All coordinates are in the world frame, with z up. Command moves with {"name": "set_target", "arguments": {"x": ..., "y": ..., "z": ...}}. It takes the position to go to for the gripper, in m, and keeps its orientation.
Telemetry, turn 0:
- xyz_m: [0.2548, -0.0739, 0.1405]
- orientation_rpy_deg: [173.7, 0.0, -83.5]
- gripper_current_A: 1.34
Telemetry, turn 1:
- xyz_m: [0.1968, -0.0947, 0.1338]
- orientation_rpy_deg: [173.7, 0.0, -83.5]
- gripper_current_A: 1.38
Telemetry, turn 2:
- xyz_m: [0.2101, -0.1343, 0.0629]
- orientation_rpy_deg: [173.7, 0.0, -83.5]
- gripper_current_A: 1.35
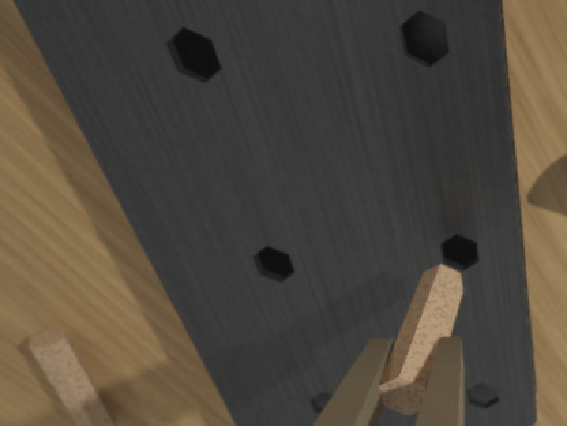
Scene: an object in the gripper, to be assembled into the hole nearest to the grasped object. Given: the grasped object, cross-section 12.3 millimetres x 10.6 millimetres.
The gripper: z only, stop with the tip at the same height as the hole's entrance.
{"name": "set_target", "arguments": {"x": 0.2101, "y": -0.1343, "z": 0.0464}}
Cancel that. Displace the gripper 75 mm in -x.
{"name": "set_target", "arguments": {"x": 0.1351, "y": -0.1343, "z": 0.0629}}
